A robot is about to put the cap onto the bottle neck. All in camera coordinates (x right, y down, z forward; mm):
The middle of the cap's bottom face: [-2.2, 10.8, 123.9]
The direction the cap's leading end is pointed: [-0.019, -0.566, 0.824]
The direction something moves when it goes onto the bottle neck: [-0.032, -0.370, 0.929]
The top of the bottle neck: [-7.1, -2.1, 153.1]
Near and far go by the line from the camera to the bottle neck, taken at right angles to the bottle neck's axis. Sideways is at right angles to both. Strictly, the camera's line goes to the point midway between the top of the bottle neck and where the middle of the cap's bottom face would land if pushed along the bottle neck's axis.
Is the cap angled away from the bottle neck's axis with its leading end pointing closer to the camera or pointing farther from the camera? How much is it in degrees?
Closer, 13°
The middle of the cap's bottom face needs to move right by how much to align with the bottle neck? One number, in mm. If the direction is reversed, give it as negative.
-4
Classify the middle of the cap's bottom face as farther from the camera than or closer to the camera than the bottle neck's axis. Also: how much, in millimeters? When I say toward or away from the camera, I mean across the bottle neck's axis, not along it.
Farther, 1 mm
